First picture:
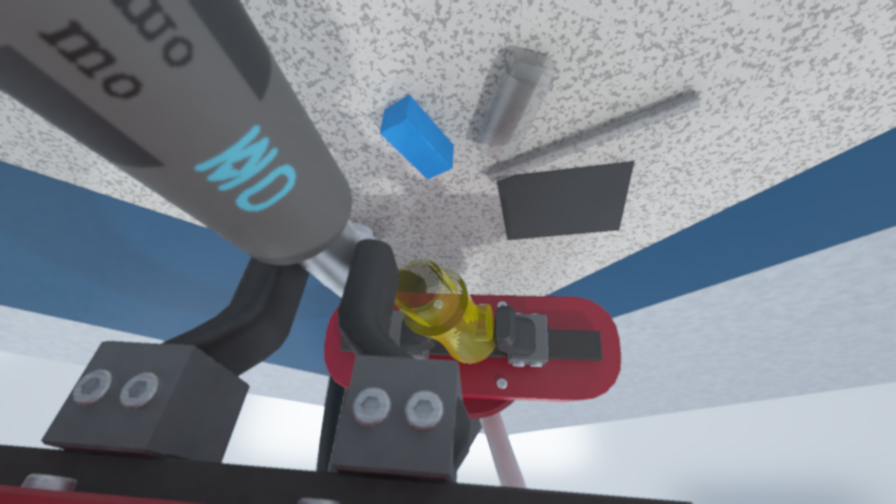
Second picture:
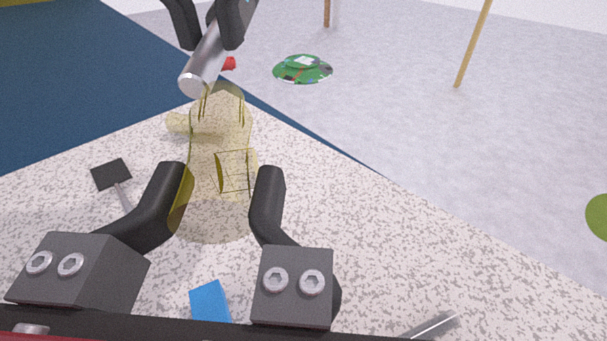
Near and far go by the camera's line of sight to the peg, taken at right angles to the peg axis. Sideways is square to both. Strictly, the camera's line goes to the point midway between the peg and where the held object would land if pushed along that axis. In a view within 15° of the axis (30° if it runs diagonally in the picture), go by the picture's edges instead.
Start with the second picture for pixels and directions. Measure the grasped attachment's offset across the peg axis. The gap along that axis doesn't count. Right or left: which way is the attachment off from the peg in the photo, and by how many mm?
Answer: Right, 12.5 mm
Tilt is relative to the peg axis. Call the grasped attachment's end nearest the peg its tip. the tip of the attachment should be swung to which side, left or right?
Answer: right
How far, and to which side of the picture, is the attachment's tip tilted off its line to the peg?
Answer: 9° to the left
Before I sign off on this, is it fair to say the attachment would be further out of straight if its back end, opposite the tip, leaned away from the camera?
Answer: No
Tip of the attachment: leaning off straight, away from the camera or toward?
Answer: Away
